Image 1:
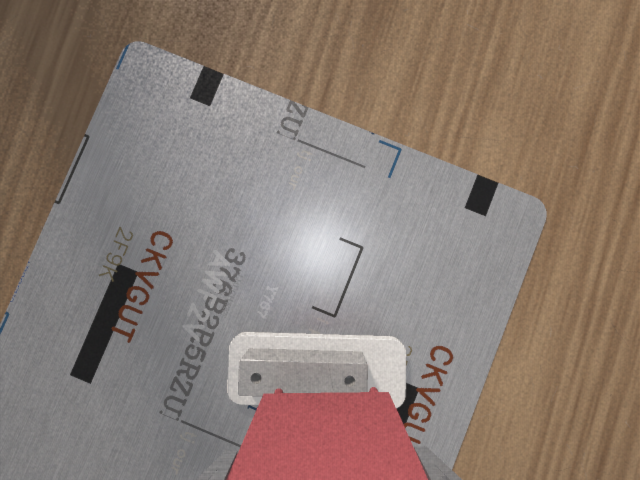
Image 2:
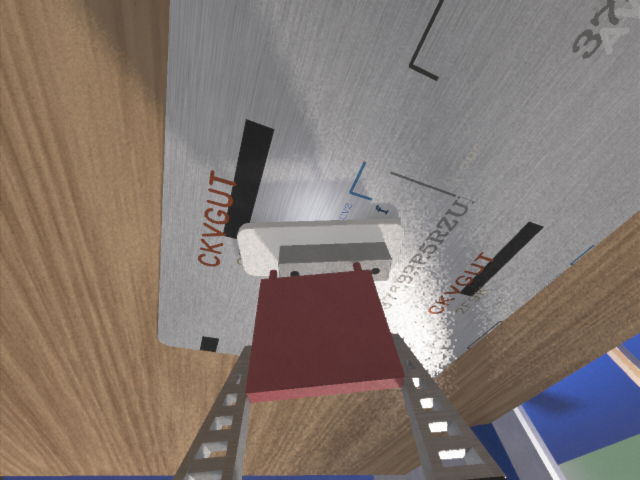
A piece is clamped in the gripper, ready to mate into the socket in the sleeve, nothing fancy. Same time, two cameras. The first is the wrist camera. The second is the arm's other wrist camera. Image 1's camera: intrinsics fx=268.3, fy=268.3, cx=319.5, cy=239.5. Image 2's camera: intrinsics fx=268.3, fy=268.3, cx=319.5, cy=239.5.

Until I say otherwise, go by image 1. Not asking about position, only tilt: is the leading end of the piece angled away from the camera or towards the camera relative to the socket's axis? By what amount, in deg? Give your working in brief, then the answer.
If it were straight, the piece would be seen about 27° from end-on
It's seen about 27° from end-on
Its back end leans 27 - 27 = 0°
Final answer: 0°
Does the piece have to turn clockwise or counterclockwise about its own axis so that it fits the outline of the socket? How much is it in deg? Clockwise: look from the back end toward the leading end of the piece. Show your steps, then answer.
Across its leading end, its midline runs from (274, 392) to (377, 390)
Matched to the socket, that would run from (274, 389) to (377, 393)
So it's rolled about 3° counterclockwise
Final answer: clockwise, 3°
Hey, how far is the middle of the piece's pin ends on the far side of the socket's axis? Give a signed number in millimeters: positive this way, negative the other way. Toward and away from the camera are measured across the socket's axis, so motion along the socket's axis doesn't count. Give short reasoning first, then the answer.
Image 1: leading end at (326, 391), socket at (302, 379)
Image 2: leading end at (315, 267), socket at (335, 272)
Let g be the gap along the axis, d the offset away from image 1's camera, and s the offset to the right in image 1
s ≈ 11.8 mm
In image 1 it looks 3.6 mm out along the axis: 0.43 g + 0.9 d - 0.08 s = 3.6
In image 2 it looks -4.4 mm out along the axis: 0.7 g - 0.7 d - 0.12 s = -4.4
Solving: g = 0.5 mm, d = 4.8 mm
Final answer: 4.8
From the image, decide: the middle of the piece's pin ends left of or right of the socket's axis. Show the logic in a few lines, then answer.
Leading end at (326, 391), socket at (302, 379)
Gap along the axis ≈ 0.5 mm
Pushed straight in, it lands at (326, 390)
Its miss has a component of 23.7 px right
Scale that way ≈ 2.0 px/mm
Offset = 23.7 / 2.0 = 11.8 mm
Final answer: right
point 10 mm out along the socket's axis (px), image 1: (301, 390)
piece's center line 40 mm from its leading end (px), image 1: (326, 452)
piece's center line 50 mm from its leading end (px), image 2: (322, 350)
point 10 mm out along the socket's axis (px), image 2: (337, 285)
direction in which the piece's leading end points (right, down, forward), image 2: [-0.08, -0.60, 0.79]
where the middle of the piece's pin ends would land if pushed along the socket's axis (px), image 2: (315, 267)
